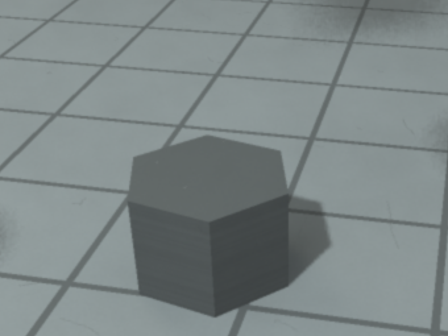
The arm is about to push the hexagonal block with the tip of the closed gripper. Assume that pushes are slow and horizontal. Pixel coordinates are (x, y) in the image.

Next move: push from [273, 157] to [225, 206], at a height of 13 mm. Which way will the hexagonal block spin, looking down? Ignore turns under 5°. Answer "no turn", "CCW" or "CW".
no turn
